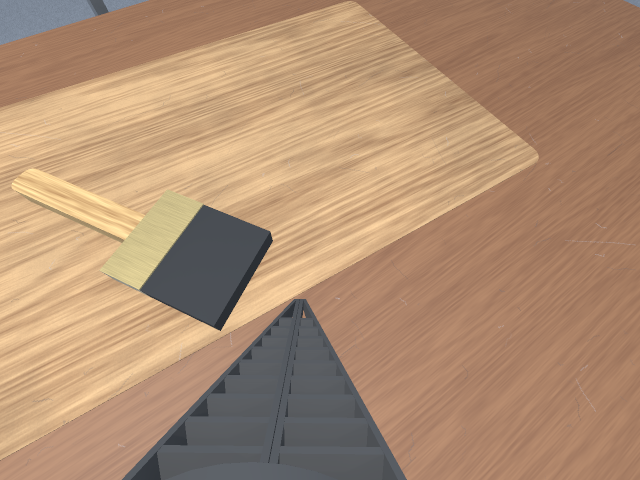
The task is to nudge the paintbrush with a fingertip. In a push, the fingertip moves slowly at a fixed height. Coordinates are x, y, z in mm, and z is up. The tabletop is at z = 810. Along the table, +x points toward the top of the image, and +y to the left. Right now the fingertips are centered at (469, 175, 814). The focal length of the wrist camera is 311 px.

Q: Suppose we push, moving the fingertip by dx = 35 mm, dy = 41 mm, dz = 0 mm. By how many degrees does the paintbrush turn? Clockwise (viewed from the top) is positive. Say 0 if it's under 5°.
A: -6

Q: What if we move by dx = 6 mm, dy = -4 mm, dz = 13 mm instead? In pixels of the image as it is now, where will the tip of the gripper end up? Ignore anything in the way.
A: (306, 283)
